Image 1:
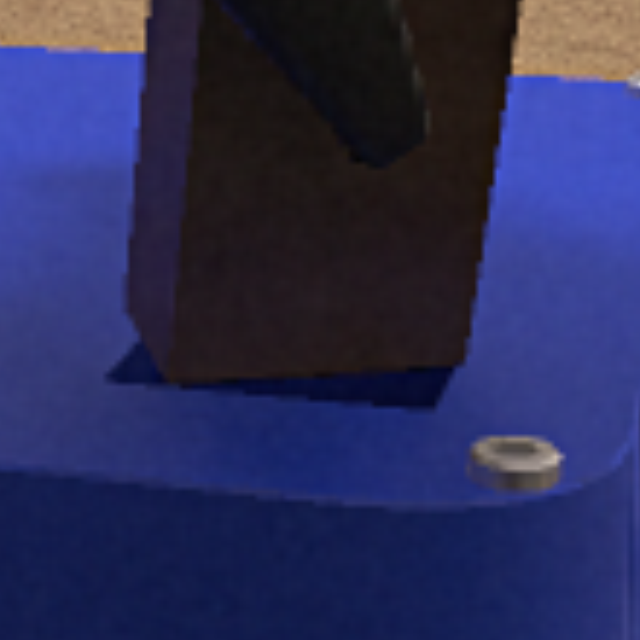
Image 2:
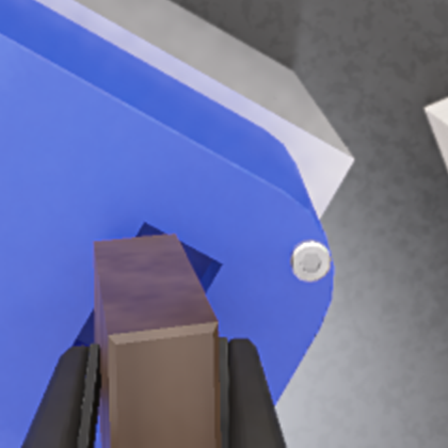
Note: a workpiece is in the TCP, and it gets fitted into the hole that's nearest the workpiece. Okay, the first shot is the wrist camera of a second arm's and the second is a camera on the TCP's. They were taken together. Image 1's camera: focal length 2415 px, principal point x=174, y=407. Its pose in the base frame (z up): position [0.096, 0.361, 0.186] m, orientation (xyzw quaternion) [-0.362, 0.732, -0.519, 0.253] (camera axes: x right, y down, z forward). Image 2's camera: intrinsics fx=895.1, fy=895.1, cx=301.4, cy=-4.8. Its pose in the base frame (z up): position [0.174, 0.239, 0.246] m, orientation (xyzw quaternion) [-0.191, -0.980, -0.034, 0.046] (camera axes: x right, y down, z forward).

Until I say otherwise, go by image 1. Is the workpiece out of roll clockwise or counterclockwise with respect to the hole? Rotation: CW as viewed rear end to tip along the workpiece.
Counterclockwise
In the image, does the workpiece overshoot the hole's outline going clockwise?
No.
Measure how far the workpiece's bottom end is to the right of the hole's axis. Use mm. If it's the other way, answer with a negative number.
+0.3
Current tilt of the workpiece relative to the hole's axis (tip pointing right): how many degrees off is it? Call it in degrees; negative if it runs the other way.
-5
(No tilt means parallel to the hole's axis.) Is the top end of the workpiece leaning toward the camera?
Yes
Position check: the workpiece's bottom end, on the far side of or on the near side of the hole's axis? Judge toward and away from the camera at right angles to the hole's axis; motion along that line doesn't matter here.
Far side
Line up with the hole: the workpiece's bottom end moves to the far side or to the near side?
Near side
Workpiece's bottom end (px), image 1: x=291, y=345
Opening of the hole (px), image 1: x=285, y=367
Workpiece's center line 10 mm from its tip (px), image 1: x=310, y=186
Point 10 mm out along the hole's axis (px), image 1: x=289, y=199
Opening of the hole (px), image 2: x=142, y=313
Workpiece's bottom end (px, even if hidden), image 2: x=135, y=312
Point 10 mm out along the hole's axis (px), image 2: x=135, y=351
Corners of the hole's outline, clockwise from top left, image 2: x=144, y=221, x=223, y=264, x=140, y=405, x=60, y=364
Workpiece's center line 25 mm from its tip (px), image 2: x=161, y=414
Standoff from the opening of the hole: 1.1 mm
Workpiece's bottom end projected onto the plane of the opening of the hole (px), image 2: x=136, y=309
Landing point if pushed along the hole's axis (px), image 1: x=291, y=363
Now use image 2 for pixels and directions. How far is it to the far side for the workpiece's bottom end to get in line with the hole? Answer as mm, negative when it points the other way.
+0.4
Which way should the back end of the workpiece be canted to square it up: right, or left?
It should be canted left.
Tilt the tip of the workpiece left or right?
Right
